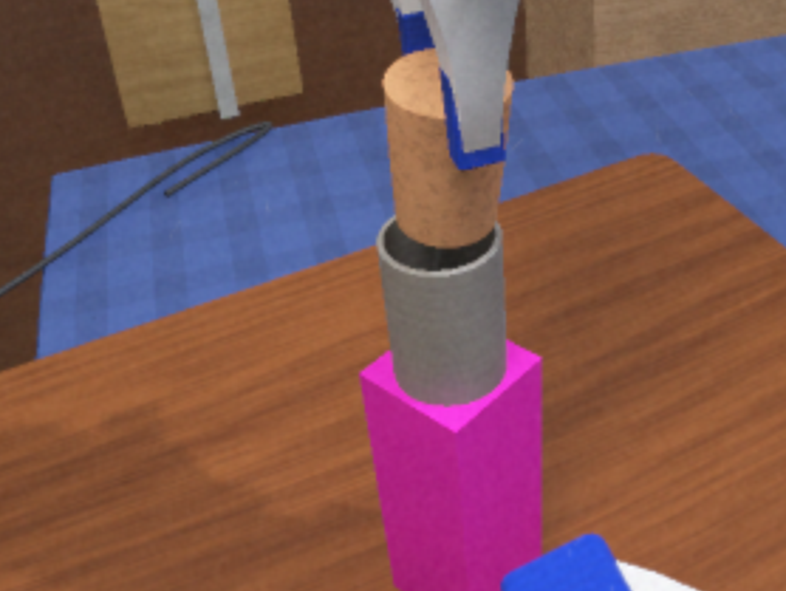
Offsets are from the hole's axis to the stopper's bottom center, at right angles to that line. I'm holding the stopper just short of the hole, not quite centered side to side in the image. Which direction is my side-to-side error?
Rightward.

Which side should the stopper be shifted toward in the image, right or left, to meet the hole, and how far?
Left, 2.4 mm

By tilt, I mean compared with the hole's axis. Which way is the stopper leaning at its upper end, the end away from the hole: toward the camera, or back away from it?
Toward the camera

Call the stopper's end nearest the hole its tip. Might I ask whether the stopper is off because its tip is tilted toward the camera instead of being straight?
No

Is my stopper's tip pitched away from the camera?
Yes.

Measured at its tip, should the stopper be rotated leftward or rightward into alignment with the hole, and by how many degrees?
Rightward, 4°

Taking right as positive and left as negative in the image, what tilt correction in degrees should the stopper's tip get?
4°

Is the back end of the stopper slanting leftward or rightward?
It slants rightward.
